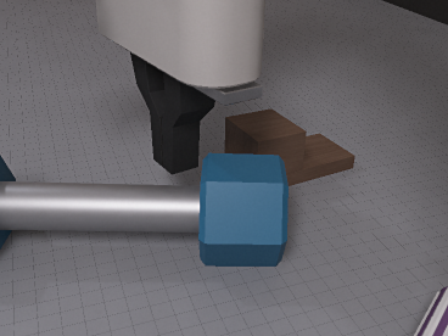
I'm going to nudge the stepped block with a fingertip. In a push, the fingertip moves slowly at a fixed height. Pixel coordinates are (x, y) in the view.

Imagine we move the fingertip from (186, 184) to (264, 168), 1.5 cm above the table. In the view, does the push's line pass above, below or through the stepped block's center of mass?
Below it

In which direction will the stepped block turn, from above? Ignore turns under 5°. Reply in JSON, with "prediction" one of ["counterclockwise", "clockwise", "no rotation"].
{"prediction": "counterclockwise"}
